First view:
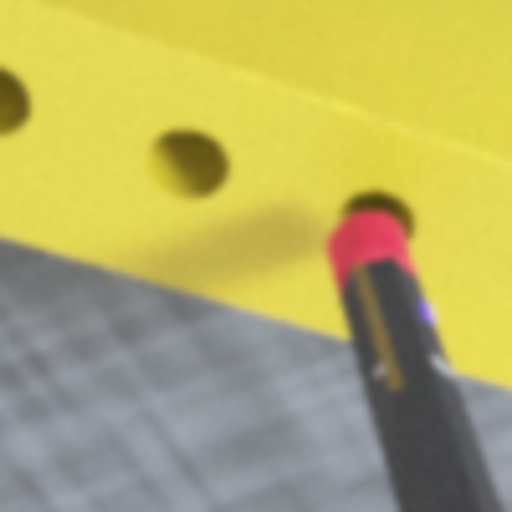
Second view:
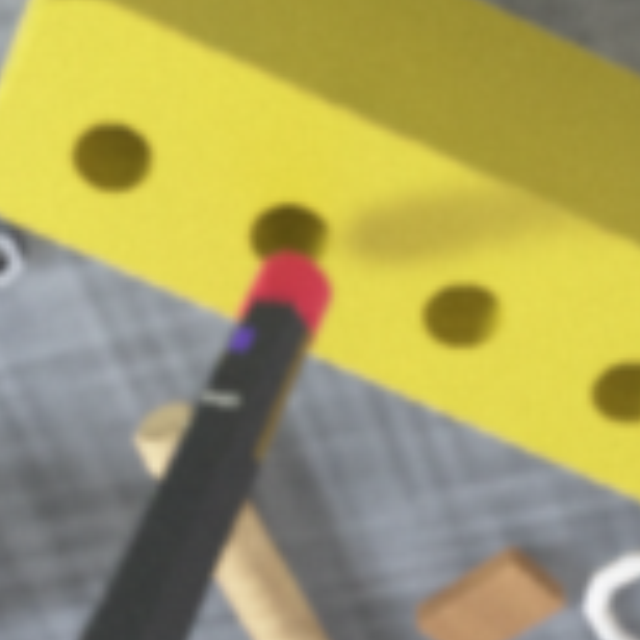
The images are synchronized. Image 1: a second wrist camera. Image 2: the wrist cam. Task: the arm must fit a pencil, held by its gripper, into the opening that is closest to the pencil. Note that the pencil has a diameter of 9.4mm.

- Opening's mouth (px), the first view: (375, 224)
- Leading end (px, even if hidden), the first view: (363, 240)
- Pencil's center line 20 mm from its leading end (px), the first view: (394, 337)
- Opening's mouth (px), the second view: (289, 238)
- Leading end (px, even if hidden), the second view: (295, 282)
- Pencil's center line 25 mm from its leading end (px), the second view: (238, 407)
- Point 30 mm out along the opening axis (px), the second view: (286, 393)
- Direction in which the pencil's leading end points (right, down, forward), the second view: [0.37, -0.46, 0.81]
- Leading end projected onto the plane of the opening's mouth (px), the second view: (296, 252)
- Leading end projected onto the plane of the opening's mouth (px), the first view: (367, 211)
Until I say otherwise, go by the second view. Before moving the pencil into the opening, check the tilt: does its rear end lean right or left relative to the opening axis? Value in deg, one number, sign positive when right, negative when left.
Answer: -13
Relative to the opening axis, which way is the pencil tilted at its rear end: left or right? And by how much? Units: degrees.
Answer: 13° left
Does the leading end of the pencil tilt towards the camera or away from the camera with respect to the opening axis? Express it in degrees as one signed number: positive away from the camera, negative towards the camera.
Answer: +1
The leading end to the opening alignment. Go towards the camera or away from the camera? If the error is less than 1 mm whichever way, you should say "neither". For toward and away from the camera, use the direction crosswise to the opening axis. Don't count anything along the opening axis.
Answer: Towards
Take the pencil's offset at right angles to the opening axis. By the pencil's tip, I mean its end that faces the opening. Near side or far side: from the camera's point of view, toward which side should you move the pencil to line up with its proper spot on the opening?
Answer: Near side
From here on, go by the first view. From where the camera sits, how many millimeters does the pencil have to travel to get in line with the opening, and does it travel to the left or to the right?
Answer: 1.3 mm, to the right
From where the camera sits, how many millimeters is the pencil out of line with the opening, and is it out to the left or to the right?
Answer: 1.3 mm, to the left
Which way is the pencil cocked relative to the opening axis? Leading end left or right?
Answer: Left
